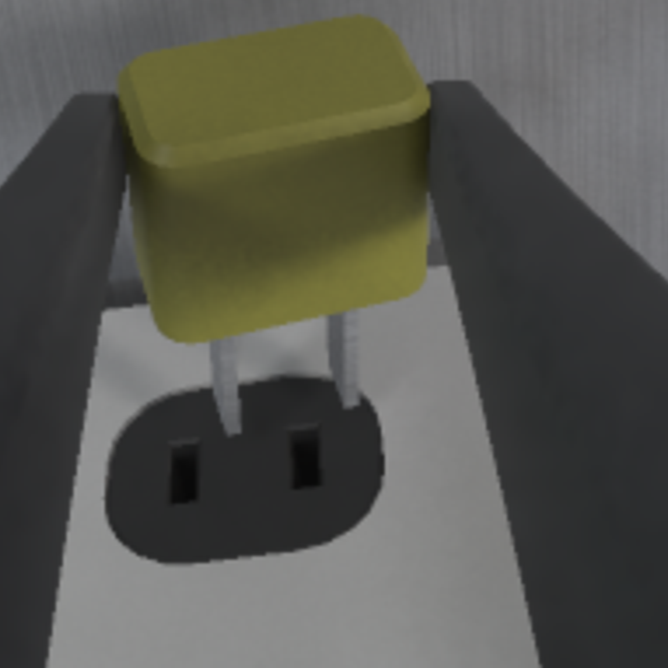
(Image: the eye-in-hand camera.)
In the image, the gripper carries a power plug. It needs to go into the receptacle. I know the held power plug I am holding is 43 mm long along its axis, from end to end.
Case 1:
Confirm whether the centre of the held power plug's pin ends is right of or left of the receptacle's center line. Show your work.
Tip at (285, 400), receptacle at (243, 463)
Gap along the axis ≈ 2.5 mm
Pushed straight in, it lands at (289, 416)
Its miss has a component of 54.7 px right
Scale that way ≈ 9.57 px/mm
Offset = 54.7 / 9.57 = 5.7 mm
=> right

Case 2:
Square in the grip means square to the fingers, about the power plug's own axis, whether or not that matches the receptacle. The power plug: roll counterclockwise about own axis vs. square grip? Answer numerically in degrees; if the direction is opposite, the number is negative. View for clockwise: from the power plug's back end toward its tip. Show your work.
Across its tip, its midline runs from (219, 415) to (350, 385)
Square in the fingers, that would run from (218, 403) to (352, 397)
So it's rolled about 14° counterclockwise
=> 14

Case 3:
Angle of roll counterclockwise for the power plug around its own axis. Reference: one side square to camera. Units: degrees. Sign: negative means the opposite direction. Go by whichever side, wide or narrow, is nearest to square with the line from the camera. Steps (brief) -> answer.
Across its tip, its midline runs from (219, 415) to (350, 385)
Square to the camera, that would run from (218, 403) to (352, 397)
So it's rolled about 13° counterclockwise
=> 13

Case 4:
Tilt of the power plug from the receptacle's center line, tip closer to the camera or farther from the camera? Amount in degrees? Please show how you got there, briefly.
Tip at (285, 400)
30 mm back along its center line: (276, 184)
If it were straight, that would be at (238, 182)
The difference has a component of 8.5 px closer to the camera
At about 6.7 px/mm, that's 8.5 / 6.7 = 1.3 mm
Its back end leans asin(1.3 / 30) = 2° that way, so its tip points farther from the camera
=> 2° farther

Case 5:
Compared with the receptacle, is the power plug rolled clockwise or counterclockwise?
counterclockwise

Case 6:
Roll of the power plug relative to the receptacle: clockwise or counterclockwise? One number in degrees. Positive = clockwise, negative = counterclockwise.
-13

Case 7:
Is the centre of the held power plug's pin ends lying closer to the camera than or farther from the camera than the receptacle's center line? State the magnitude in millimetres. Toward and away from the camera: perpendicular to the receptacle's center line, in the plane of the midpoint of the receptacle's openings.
4.6 mm farther
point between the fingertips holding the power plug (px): (273, 132)
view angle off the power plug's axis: 42°
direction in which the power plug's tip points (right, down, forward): [0.03, 0.83, 0.55]
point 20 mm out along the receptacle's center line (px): (209, 324)
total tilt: 7°
